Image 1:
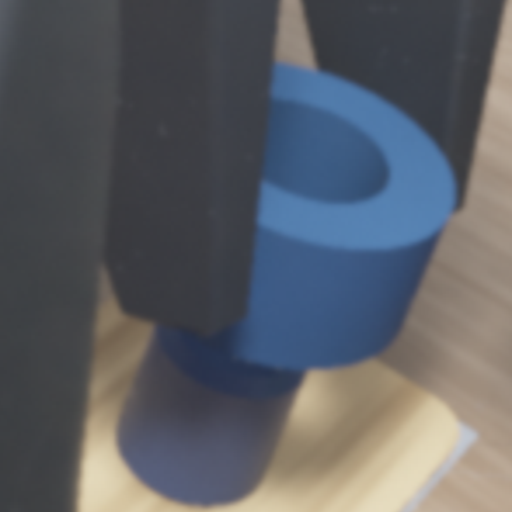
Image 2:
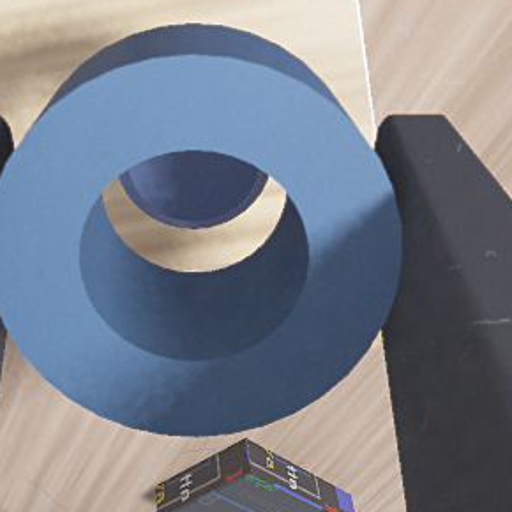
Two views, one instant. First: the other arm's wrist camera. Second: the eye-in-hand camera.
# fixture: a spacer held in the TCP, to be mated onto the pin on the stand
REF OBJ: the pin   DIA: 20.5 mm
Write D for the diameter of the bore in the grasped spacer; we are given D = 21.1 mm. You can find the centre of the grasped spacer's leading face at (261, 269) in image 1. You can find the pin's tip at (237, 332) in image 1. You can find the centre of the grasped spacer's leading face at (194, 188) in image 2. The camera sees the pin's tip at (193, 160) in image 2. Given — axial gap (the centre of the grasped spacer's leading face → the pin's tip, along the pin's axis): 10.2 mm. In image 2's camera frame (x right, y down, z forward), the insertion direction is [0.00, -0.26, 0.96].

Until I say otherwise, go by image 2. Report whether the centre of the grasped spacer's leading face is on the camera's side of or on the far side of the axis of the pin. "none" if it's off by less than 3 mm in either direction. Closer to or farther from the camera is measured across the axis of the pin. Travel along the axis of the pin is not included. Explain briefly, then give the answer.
Image 2: leading end at (194, 188), pin at (193, 160)
Image 1: leading end at (261, 269), pin at (237, 332)
Let g be the gap along the axis, d the offset away from image 2's camera, and s the offset to the right in image 2
s ≈ 0.0 mm
In image 2 it looks 3.2 mm out along the axis: 0.31 g + 0.95 d = 3.2
In image 1 it looks 8.2 mm out along the axis: 0.81 g + 0.28 d - 0.52 s = 8.2
Solving: g = 10.1 mm, d = 0.1 mm
Answer: none

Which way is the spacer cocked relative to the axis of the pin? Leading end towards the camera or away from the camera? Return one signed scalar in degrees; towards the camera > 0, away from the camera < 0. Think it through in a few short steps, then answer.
If it were straight, the spacer would be seen about 20° from end-on
It's seen about 20° from end-on
Its tail end leans 20 - 20 = 0°
Answer: 0
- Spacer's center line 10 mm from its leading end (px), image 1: (286, 206)
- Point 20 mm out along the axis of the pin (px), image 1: (287, 208)
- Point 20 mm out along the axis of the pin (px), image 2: (193, 220)
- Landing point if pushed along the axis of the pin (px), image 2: (194, 160)
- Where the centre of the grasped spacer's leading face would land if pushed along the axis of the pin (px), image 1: (237, 332)
